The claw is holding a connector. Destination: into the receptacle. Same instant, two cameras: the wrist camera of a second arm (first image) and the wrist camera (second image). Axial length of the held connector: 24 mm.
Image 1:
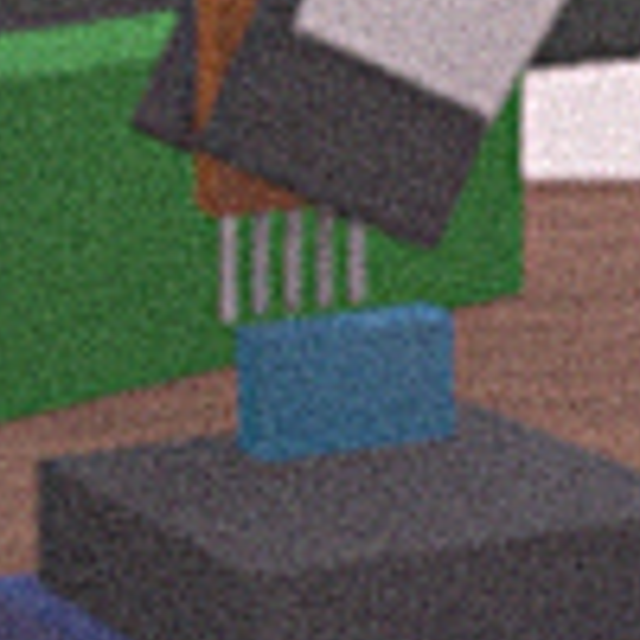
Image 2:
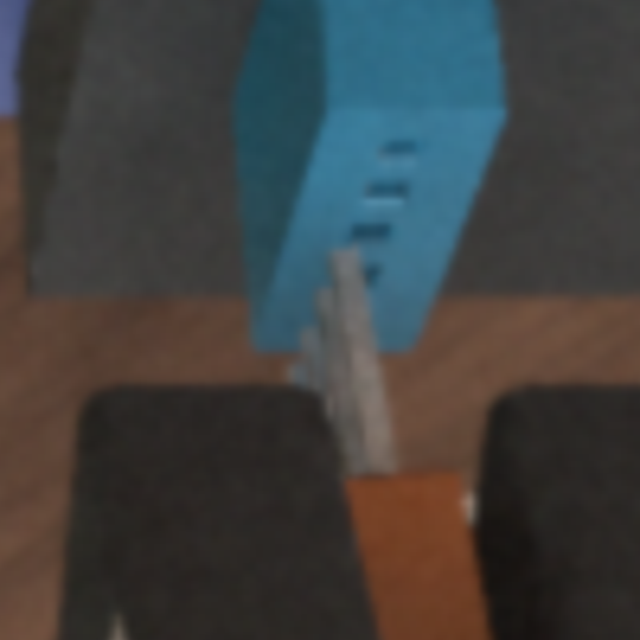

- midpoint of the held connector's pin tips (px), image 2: (315, 330)
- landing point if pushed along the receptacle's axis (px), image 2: (312, 296)
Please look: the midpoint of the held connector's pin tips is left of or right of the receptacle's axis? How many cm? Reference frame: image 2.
left, 0.2 cm
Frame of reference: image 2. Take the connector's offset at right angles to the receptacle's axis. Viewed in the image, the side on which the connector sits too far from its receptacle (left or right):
Left
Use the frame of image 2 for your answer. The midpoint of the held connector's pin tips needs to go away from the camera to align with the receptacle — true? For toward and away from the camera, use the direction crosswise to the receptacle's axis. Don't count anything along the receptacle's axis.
no
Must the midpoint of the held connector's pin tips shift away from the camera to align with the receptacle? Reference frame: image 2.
no
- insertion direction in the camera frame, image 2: [0.00, -0.90, 0.43]
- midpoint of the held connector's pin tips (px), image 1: (290, 308)
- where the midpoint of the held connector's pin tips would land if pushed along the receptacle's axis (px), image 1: (290, 324)
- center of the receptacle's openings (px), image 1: (346, 321)
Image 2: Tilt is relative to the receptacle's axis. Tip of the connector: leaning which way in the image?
Left
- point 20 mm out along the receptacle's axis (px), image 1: (346, 45)
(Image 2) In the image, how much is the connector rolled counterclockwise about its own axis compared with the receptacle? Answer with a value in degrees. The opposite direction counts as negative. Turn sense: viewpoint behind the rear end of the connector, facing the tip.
0
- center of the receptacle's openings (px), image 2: (372, 235)
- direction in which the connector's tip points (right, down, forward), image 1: [-0.03, 1.00, 0.07]
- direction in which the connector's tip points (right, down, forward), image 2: [-0.08, -0.91, 0.41]
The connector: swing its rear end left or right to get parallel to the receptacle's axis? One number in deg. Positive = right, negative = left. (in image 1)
-1
